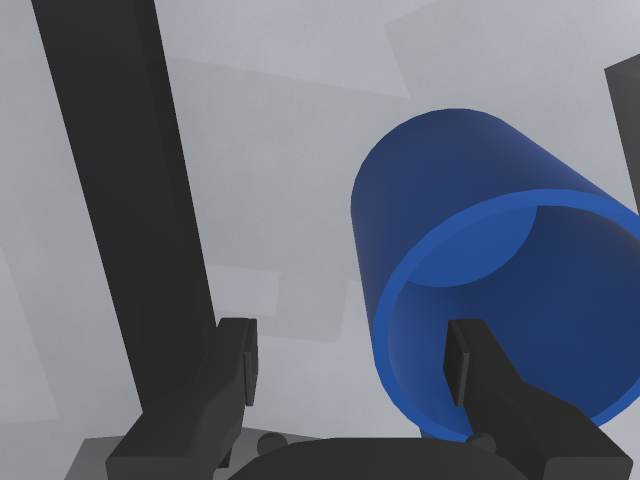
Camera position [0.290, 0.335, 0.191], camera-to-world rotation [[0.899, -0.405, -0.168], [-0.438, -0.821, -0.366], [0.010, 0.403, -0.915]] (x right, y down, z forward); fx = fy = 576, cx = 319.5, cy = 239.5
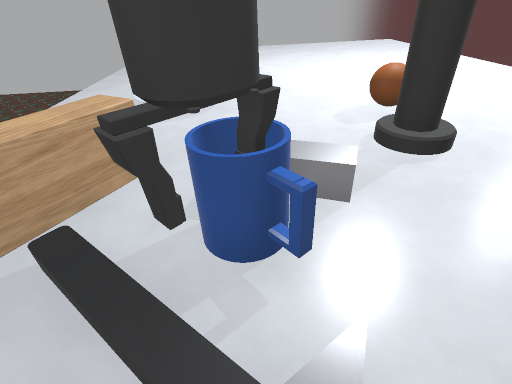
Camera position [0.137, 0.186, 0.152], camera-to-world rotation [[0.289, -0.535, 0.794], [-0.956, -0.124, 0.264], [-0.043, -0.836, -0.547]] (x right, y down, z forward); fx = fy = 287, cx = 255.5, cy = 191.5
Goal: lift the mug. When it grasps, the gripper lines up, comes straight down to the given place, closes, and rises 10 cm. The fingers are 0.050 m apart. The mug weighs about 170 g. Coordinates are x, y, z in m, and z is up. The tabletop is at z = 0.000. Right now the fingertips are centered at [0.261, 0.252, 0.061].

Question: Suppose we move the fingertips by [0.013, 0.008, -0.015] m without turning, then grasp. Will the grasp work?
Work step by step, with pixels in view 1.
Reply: Open fingertips: [287, 274] and [465, 275]
Their height above the table: 0.047 m
Way in: clear.
The fingers overlap it by 0.036 m from their tips.
Width at the pads: 0.005 m
Once gripped, the pads press on it about 5° from head-on.
Weight: about 170 g
Center of mass: [467, 266], 0.031 m horizontally from the middle of where it's gripped
The pads can hold that.
Answer: Yes.
